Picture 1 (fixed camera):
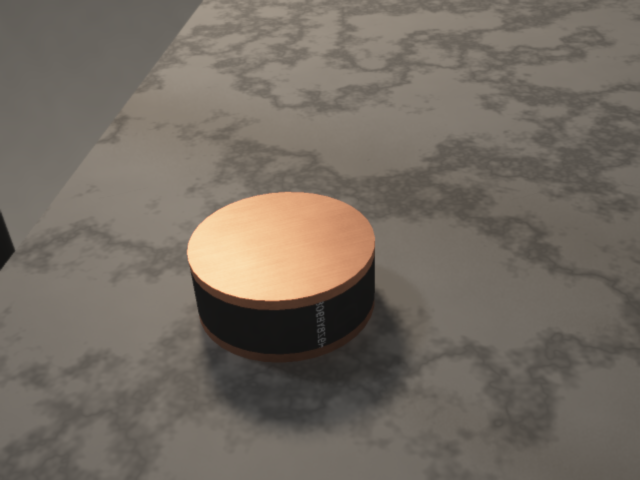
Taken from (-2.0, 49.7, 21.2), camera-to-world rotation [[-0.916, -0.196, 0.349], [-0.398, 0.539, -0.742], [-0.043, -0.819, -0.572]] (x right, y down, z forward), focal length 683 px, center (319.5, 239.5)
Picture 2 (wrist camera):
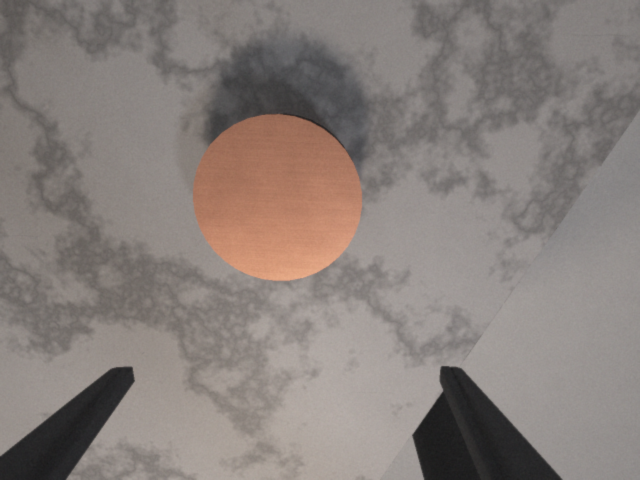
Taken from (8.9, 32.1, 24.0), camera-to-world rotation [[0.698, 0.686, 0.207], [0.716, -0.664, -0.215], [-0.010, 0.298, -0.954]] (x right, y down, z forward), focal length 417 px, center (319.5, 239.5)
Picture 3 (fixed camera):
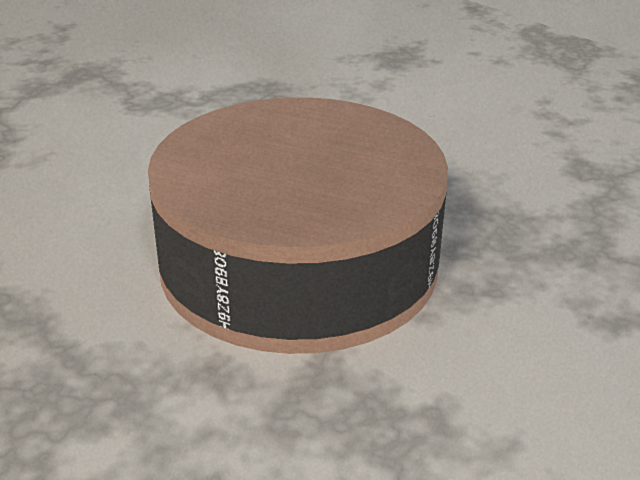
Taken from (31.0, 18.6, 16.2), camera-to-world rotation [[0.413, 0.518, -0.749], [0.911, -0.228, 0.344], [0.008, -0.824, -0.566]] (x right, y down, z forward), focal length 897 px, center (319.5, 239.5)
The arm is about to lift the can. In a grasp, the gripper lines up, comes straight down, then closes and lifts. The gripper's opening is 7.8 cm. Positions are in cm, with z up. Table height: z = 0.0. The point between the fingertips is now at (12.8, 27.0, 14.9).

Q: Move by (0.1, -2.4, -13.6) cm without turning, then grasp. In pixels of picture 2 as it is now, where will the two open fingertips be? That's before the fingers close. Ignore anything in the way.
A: (211, 257) and (346, 257)

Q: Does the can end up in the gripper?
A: No

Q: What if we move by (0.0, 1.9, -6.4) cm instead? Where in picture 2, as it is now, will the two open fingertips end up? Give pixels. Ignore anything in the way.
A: (235, 245) and (434, 244)

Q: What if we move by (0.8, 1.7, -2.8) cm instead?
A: (227, 302) and (474, 302)

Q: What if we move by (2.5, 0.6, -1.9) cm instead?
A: (235, 375) and (489, 375)
